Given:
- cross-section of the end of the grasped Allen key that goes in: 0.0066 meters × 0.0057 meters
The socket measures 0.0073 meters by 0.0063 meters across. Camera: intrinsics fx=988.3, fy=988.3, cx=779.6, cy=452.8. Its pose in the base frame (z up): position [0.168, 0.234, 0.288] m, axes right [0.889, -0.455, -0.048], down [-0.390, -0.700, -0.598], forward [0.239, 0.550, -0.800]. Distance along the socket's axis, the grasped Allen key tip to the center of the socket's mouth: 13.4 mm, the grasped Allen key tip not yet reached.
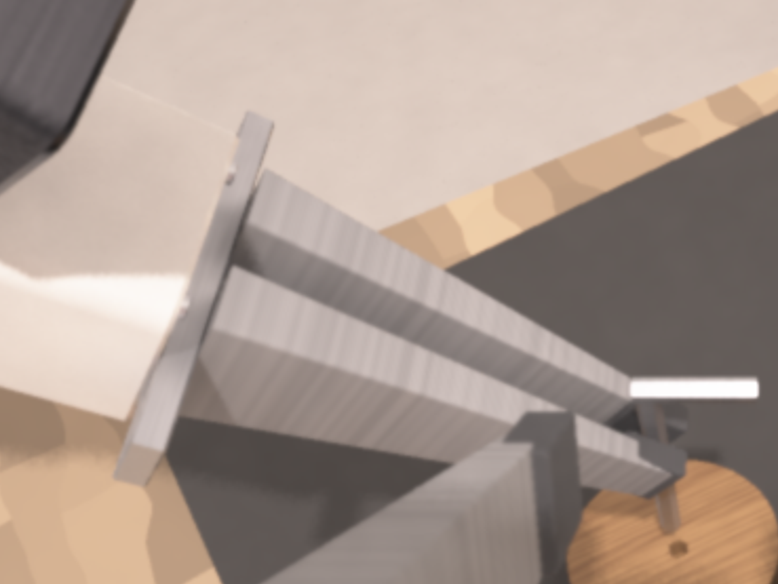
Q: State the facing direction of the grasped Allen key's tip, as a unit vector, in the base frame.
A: [0.00, 0.15, -0.99]
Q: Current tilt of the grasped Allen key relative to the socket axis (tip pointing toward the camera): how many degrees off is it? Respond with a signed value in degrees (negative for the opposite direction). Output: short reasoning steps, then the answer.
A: Tip at (671, 524)
50 mm back along its center line: (656, 445)
If it were straight, that would be at (646, 425)
The difference has a component of 20.6 px toward the camera
At about 2.85 px/mm, that's 20.6 / 2.85 = 7.2 mm
Its back end leans asin(7.2 / 50) = 8° that way, so its tip points away from the camera
Final answer: -8
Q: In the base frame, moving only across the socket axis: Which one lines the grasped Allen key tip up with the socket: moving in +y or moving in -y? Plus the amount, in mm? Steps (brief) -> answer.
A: Move right ≈ 0.1 mm, along [0.98, -0.20, 0.00]
Move away from the camera ≈ -0.8 mm, along [0.20, 0.98, 0.00]
y: 0.1 × -0.2 + -0.8 × 0.98 = -0.8 mm
Final answer: -y, 0.8 mm
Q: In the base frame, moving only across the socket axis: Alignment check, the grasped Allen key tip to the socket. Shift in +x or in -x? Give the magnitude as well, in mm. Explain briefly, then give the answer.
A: Move right ≈ 0.1 mm, along [0.98, -0.20, 0.00]
Move away from the camera ≈ -0.8 mm, along [0.20, 0.98, 0.00]
x: 0.1 × 0.98 + -0.8 × 0.2 = -0.1 mm
Final answer: -x, 0.1 mm
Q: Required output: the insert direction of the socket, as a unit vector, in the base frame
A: [0.00, 0.00, -1.00]
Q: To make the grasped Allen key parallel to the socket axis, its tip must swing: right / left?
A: right
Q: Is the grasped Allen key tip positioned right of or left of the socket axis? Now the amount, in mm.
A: left, 0.1 mm
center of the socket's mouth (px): (677, 548)
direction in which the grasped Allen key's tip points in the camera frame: [-0.02, 0.49, 0.87]
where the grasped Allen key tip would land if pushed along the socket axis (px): (676, 546)
